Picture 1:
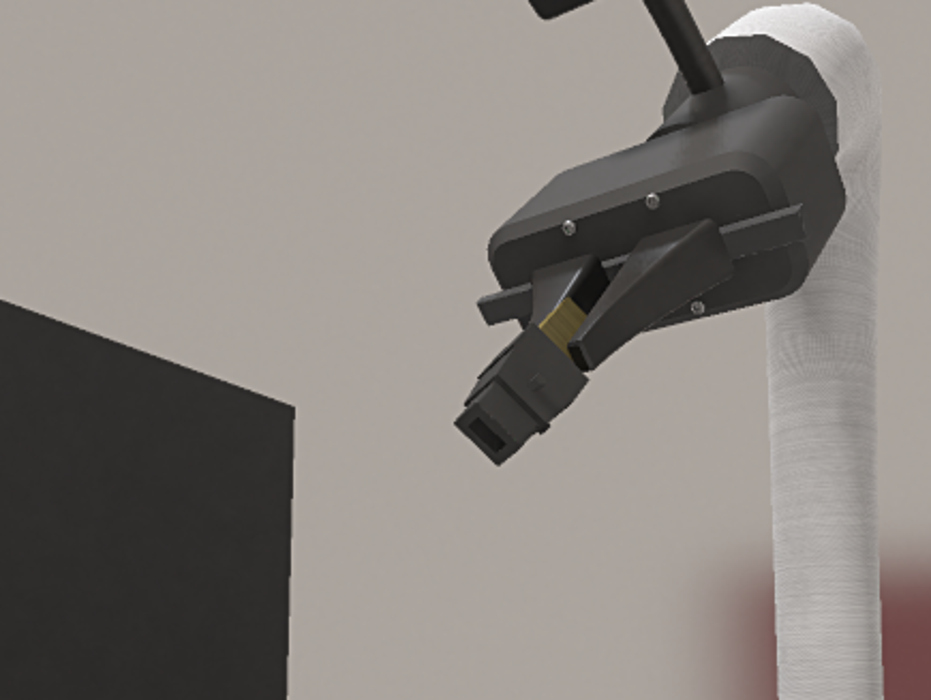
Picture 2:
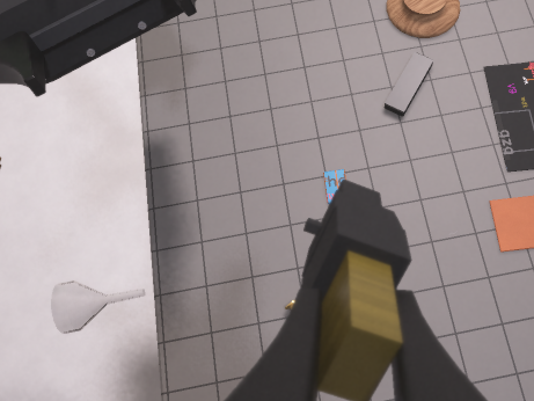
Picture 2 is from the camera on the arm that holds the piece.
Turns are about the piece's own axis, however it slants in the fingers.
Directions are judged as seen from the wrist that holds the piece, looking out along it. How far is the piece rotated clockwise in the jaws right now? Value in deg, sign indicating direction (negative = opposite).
22
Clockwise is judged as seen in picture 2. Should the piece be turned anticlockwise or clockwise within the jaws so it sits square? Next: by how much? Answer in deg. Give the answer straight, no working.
22° anticlockwise
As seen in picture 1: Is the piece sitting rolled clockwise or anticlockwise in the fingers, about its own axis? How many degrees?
22° anticlockwise
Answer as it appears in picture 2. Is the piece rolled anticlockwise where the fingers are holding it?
no
